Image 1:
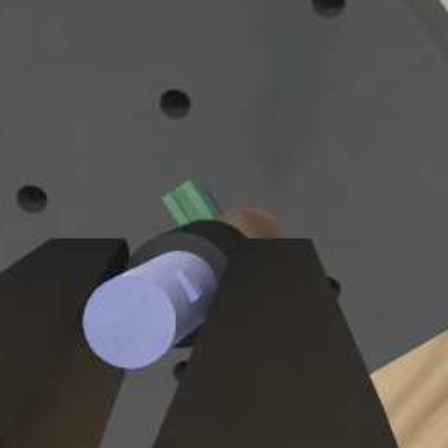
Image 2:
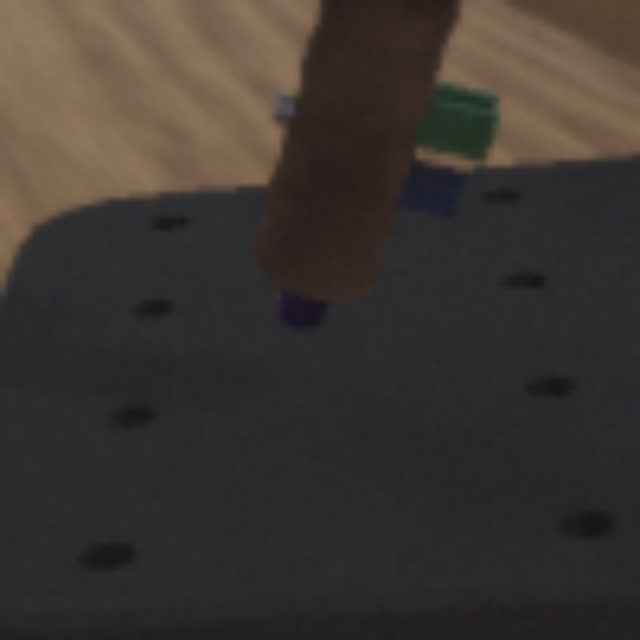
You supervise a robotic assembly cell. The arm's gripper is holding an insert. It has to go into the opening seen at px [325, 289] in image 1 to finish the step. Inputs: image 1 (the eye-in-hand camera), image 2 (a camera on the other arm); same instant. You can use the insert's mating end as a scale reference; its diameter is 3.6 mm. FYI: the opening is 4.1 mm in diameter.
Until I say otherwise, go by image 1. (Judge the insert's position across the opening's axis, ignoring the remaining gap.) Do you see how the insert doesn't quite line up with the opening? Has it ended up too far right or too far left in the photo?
It's ended up too far left.
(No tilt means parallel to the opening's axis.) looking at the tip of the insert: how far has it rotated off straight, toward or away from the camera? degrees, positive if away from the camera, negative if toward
+21°
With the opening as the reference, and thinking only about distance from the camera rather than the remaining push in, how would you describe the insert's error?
Closer to the camera than the target
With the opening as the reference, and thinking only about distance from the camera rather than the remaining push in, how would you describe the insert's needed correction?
Further from the camera
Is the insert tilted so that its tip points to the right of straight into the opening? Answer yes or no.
yes
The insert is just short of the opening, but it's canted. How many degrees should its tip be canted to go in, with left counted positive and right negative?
+6°
